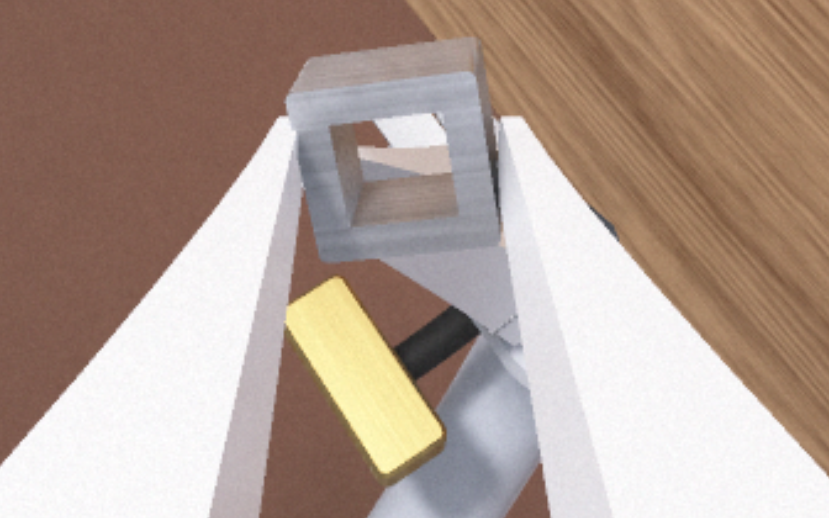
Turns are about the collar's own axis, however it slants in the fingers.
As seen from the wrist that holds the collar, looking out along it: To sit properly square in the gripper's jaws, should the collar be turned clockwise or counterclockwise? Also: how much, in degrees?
10° clockwise
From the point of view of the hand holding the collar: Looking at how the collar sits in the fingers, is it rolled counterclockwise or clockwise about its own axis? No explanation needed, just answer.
Counterclockwise
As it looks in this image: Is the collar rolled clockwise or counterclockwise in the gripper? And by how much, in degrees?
10° counterclockwise
